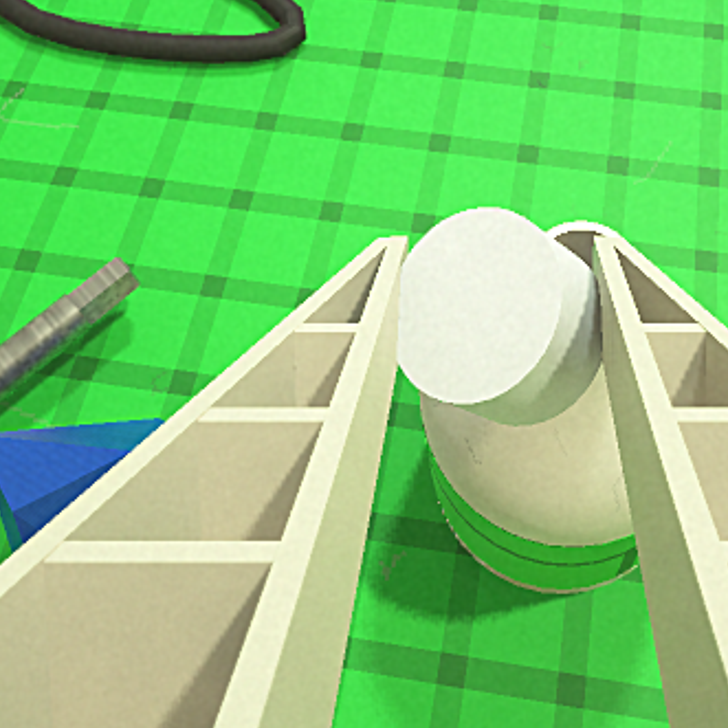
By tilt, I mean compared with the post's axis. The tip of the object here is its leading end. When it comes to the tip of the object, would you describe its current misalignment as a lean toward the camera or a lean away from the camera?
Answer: Away
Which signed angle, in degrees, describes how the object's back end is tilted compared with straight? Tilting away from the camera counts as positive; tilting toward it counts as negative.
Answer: -10°
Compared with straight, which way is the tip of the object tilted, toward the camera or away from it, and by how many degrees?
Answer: Away from the camera, 10°
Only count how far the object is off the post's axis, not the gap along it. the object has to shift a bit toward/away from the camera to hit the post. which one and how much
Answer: away, 11.1 mm
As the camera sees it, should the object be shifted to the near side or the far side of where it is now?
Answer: the far side
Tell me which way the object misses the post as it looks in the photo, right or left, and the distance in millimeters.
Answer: Left, 5.3 millimeters
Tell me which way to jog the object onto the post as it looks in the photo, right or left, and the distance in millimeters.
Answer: Right, 5.3 millimeters
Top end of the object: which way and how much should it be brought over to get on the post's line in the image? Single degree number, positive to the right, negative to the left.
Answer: 26°
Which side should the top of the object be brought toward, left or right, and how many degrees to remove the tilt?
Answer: Right, 26°
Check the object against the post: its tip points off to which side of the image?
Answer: Right
